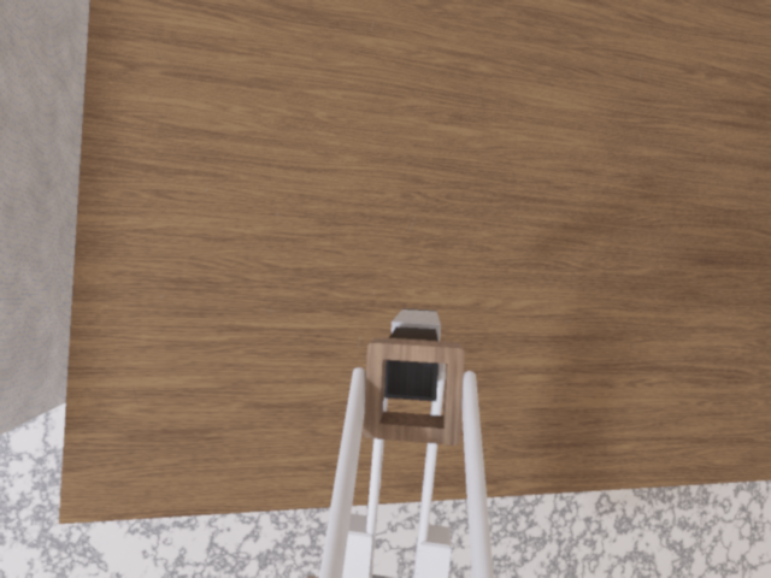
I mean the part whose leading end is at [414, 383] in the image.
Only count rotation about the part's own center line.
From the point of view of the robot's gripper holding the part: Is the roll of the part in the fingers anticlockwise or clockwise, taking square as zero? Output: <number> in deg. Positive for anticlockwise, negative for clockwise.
-2

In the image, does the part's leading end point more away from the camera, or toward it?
Away

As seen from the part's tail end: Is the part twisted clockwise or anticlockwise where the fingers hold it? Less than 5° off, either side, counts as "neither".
neither

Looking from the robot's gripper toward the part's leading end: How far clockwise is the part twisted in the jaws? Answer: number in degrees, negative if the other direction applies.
2
